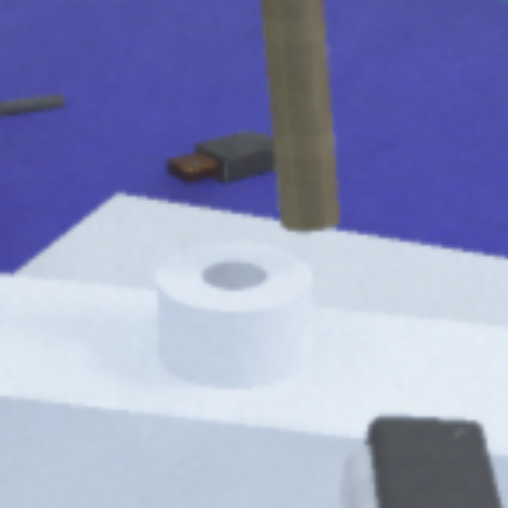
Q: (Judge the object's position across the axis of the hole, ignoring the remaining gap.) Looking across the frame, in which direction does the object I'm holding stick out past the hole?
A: To the right.
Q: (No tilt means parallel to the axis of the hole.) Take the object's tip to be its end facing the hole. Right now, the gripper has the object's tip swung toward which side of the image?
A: Right
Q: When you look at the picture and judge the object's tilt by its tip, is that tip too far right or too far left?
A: The tip is too far right.
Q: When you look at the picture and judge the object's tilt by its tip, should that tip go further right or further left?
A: The tip should go further left.
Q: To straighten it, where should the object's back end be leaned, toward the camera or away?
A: It should be leaned toward the camera.
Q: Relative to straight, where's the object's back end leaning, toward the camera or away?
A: It's leaning away from the camera.
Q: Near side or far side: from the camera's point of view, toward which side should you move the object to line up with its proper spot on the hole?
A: Near side
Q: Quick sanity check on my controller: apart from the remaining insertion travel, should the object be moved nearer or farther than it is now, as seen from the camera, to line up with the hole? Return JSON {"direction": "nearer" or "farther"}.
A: {"direction": "nearer"}
